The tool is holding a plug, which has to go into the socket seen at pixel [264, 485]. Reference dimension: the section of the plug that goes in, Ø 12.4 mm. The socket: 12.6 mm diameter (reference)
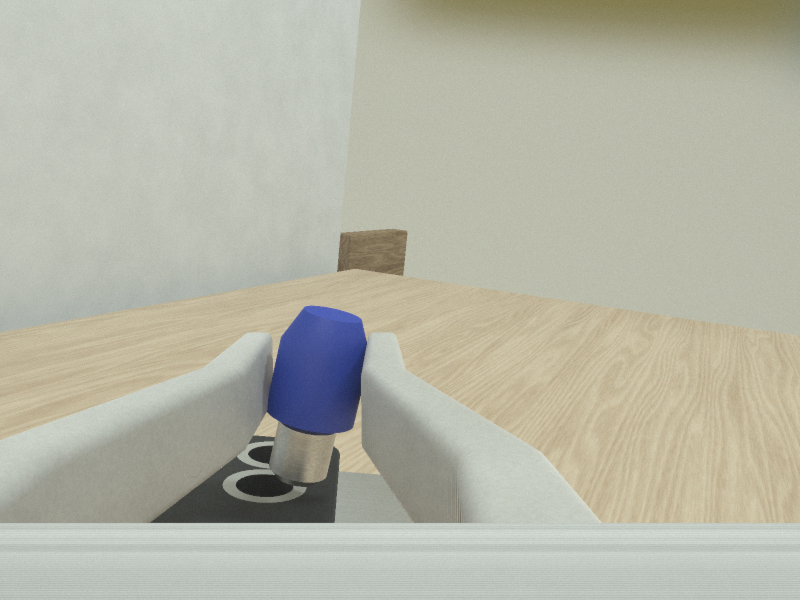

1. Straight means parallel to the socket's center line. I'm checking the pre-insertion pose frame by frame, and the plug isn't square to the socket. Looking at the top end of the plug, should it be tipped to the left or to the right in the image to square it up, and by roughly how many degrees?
To the left, about 7°
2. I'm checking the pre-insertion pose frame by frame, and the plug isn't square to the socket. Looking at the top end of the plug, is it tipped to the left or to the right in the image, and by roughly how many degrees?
To the right, about 7°
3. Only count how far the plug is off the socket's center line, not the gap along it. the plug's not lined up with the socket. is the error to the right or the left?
to the right
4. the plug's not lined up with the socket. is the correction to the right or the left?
to the left
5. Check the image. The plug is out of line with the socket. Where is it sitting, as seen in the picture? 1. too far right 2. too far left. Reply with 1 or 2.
1
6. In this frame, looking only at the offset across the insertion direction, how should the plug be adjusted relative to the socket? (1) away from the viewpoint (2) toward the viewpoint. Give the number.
1
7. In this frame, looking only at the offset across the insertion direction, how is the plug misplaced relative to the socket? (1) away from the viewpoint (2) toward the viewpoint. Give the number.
2
